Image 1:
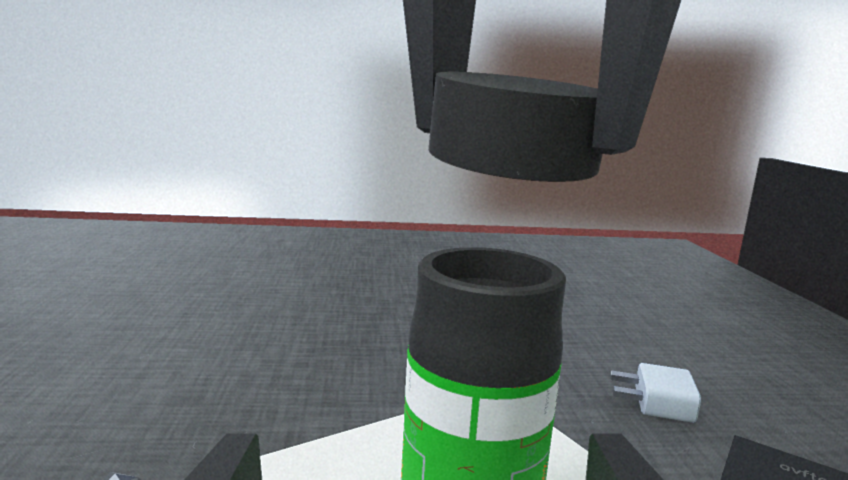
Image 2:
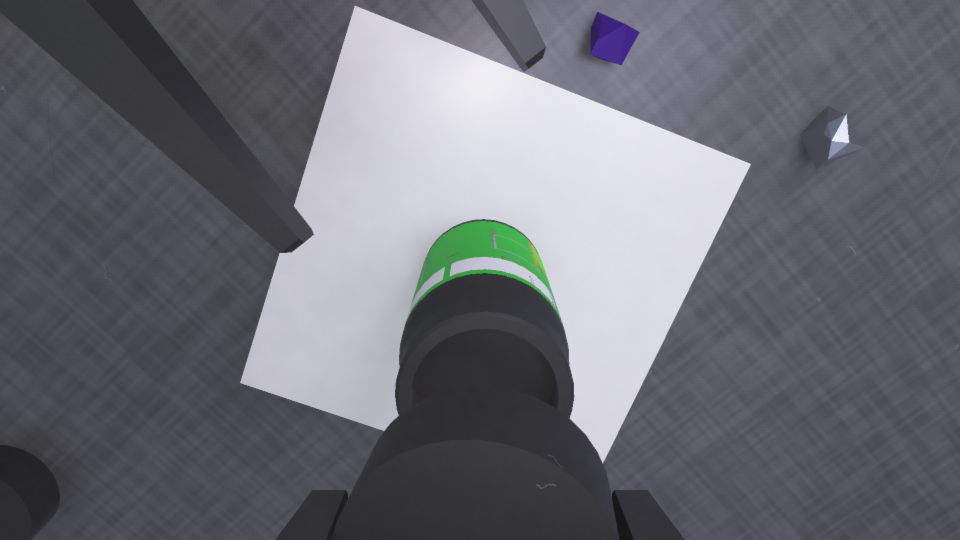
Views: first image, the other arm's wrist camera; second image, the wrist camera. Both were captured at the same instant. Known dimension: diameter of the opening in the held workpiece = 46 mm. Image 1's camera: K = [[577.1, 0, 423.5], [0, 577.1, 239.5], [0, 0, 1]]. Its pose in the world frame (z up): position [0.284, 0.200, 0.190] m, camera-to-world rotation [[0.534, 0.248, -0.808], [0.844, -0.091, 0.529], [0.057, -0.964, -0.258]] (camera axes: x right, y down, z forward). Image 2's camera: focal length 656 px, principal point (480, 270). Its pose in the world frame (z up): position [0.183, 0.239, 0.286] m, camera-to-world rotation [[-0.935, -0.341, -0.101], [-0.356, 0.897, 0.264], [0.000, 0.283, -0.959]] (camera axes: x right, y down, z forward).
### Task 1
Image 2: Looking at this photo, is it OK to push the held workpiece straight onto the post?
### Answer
Not yet. Swing the held workpiece's back end 5° right and 3° to the far side, pivoting on its leading end. Move the held workpiece 6.5 mm to the near side. Then slide it straight on.
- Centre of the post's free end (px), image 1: (491, 266)
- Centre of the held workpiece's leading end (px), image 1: (512, 158)
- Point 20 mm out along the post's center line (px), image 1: (497, 202)
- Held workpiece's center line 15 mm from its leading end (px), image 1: (520, 108)
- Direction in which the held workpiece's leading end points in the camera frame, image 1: [-0.10, 0.93, 0.35]
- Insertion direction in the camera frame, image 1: [-0.06, 0.96, 0.26]
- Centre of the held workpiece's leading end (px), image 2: (485, 501)
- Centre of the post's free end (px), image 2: (484, 397)
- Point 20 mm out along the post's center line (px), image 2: (485, 440)
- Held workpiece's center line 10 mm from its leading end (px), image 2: (480, 531)
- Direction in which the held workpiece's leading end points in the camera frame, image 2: [0.09, -0.23, 0.97]
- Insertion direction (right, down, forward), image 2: [0.00, -0.28, 0.96]
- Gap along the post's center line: 32.6 mm
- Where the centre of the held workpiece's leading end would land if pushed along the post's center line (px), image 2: (484, 420)
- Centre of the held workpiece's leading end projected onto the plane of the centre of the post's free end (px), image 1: (502, 262)
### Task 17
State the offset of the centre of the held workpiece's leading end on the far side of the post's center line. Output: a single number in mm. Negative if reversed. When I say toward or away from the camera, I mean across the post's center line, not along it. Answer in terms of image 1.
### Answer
+5.7
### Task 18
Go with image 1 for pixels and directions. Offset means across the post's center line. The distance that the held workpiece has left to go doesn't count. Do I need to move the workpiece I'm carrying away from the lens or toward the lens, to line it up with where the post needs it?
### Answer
I need to move it toward the lens.
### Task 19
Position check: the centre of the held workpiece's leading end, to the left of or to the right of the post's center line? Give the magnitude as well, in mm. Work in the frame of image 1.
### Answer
Right, 3.1 mm
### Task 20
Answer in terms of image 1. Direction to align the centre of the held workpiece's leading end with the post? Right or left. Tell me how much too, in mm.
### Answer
Left, 3.1 mm
